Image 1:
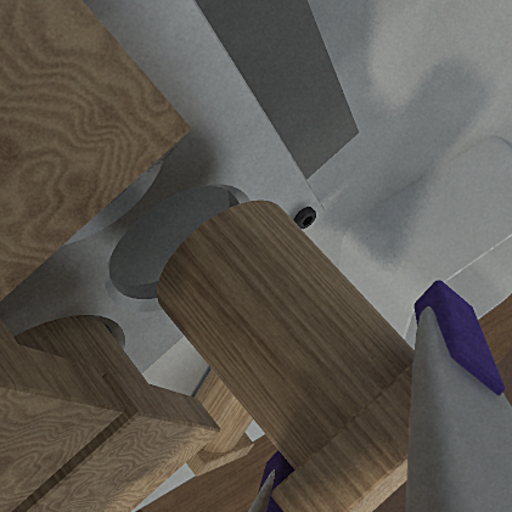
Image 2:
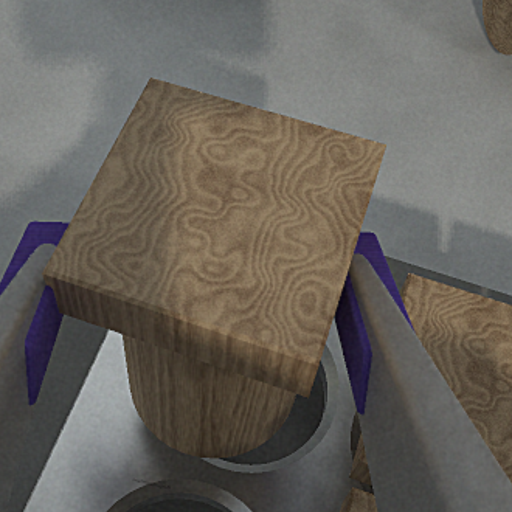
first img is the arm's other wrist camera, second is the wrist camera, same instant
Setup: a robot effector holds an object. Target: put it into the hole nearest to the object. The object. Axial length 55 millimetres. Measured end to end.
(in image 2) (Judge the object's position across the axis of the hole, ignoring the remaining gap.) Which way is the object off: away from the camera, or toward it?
toward
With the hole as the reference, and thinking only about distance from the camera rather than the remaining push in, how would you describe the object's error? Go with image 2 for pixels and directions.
Closer to the camera than the target
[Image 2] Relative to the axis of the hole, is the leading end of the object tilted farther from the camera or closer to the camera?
closer
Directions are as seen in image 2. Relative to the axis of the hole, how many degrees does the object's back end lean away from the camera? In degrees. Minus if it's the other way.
2
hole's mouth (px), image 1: (184,251)
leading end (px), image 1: (225,261)
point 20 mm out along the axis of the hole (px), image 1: (239,318)
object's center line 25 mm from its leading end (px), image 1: (304,351)
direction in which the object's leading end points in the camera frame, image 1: [-0.65, -0.72, 0.23]
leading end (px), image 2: (213,375)
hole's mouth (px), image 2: (249,381)
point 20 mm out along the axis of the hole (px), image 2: (256,340)
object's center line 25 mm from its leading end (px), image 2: (217,311)
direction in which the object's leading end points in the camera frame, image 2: [-0.03, 0.56, 0.83]
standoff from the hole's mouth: 11.3 mm
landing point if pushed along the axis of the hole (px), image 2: (211,397)
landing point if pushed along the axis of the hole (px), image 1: (193,223)
